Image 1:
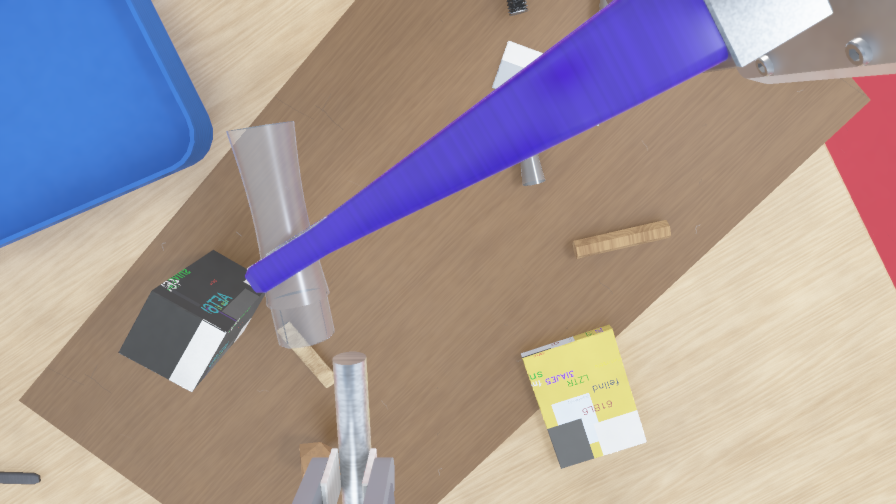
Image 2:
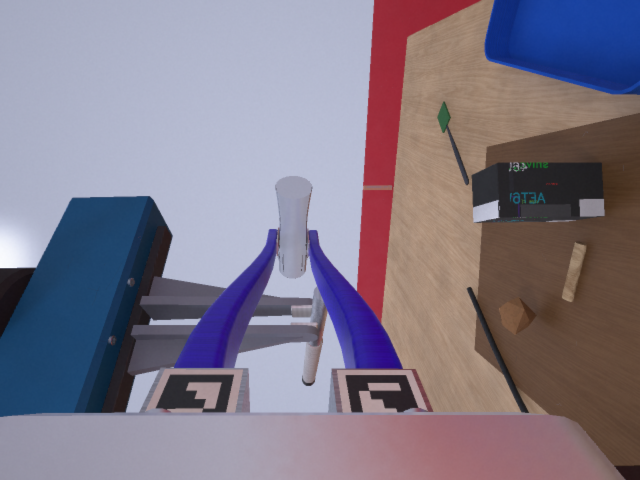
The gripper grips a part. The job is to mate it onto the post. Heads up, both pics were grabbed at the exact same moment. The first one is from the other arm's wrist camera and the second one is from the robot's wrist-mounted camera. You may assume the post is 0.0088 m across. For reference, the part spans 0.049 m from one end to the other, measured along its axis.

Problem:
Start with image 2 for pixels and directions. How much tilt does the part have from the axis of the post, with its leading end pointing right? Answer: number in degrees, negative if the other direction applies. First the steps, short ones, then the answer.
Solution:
Leading end at [292, 268]
30 mm back along its center line: [293, 222]
If it were straight, that would be at [293, 229]
The difference has a component of 1.0 px left
At about 2.39 px/mm, that's 1.0 / 2.39 = 0.4 mm
Its rear end leans asin(0.4 / 30) = 1° that way, so its leading end points right
=> 1
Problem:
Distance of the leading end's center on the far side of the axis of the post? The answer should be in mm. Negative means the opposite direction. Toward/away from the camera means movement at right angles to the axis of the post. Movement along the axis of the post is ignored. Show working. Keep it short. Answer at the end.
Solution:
Image 2: leading end at [292, 268], post at [322, 292]
Image 1: leading end at [307, 337], post at [349, 358]
Let g be the gap along the axis, d the offset away from image 2's camera, and s the offset to the right in image 2
s ≈ -15.7 mm
In image 2 it looks 9.0 mm out along the axis: 0.48 g + 0.87 d + 0.08 s = 9.0
In image 1 it looks 5.6 mm out along the axis: 0.92 g + 0.11 d + 0.37 s = 5.6
Solving: g = 11.8 mm, d = 5.3 mm
=> 5.3
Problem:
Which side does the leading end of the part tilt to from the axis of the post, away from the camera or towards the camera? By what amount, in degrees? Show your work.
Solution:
If it were straight, the part would be seen about 32° from end-on
It's seen about 40° from end-on
Its rear end leans 40 - 32 = 8° away from the camera, so its leading end points towards the camera
=> 8 degrees towards
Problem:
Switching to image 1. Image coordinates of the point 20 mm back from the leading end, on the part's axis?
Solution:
[289, 255]
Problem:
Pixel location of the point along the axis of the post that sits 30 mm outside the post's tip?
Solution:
[342, 246]
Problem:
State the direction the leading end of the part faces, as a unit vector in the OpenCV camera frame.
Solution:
[0.15, 0.96, 0.23]
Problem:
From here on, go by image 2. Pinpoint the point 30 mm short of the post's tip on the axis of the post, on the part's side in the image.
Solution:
[327, 259]
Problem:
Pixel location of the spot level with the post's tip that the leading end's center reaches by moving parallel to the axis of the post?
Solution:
[292, 280]
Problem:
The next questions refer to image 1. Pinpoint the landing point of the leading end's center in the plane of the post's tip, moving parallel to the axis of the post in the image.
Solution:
[310, 384]
